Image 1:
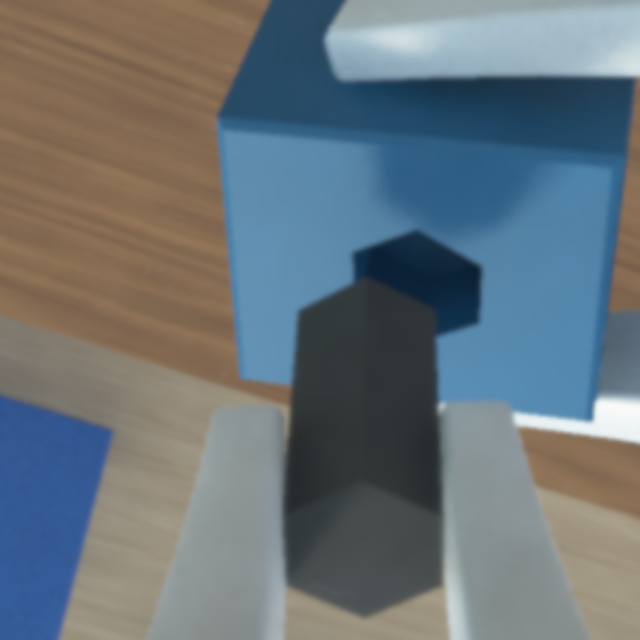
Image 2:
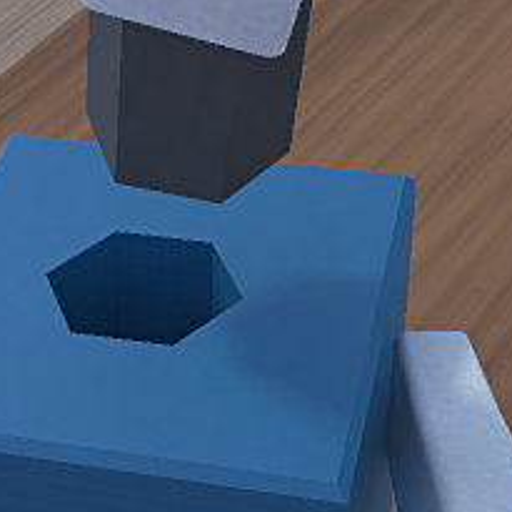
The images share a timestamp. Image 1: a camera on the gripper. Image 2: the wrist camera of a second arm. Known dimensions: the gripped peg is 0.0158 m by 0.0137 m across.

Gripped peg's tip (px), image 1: (367, 342)
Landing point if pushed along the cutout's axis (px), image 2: (189, 269)

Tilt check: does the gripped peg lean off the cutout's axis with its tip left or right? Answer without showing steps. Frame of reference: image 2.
Left

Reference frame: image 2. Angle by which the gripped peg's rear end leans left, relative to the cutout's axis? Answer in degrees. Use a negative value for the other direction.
-4
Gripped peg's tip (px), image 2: (187, 131)
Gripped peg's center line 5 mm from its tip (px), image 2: (191, 81)
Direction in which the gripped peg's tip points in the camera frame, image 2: [-0.05, 0.68, 0.73]

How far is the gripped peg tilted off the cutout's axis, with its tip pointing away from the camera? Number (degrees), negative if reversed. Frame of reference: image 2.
12
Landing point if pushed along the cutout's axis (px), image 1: (389, 263)
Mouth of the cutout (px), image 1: (416, 288)
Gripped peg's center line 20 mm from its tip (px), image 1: (364, 470)
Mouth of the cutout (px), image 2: (143, 285)
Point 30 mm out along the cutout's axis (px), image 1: (362, 491)

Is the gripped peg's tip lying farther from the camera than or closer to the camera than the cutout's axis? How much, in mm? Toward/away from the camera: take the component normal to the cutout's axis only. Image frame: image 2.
2.1 mm farther

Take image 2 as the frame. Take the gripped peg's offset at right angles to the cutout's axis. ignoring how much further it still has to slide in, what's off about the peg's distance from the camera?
it's too far
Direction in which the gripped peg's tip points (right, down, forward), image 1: [0.04, -0.56, 0.82]

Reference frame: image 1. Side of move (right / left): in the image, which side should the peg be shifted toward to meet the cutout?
Right

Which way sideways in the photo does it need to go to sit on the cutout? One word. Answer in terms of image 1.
right

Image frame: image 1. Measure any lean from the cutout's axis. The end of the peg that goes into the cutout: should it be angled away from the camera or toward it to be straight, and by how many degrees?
Toward the camera, 9°

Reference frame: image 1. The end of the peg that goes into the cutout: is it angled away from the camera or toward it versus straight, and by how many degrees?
Away from the camera, 9°
